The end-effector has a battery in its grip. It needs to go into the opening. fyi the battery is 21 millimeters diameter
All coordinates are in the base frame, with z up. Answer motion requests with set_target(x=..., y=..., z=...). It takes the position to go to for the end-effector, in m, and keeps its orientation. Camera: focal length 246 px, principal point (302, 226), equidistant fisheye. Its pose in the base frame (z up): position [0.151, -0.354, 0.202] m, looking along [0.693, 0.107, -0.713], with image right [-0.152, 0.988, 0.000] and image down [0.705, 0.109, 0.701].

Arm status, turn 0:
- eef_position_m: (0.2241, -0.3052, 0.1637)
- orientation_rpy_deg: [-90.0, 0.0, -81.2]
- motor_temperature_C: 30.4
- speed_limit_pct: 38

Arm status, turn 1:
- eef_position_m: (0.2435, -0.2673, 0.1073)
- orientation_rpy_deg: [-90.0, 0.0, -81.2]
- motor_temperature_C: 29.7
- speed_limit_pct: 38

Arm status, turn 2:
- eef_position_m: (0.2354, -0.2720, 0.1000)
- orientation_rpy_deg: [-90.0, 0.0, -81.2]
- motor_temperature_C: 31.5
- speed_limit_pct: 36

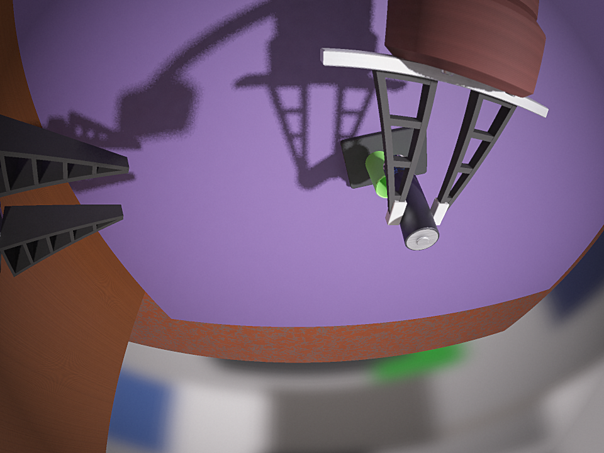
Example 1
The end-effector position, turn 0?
(0.2241, -0.3052, 0.1637)
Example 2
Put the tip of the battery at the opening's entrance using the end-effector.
set_target(x=0.2561, y=-0.2692, z=0.0980)
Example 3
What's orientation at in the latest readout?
[-90.0, 0.0, -81.2]
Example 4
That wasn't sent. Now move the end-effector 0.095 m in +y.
set_target(x=0.2354, y=-0.1770, z=0.1000)
